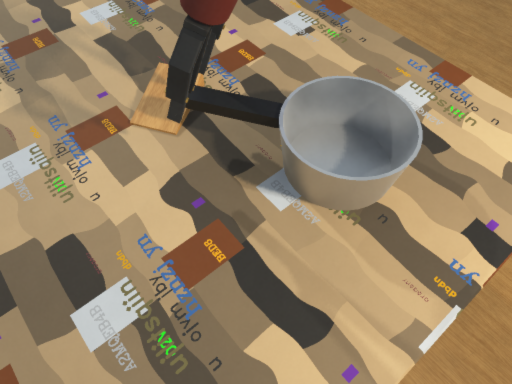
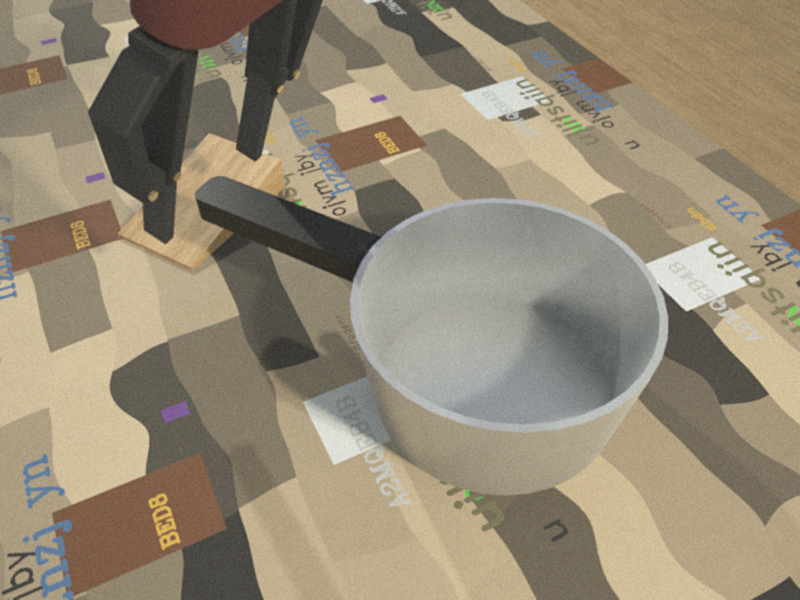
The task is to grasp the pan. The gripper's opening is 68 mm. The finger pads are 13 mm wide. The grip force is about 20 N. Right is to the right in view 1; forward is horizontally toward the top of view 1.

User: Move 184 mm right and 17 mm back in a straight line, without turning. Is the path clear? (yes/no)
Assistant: no
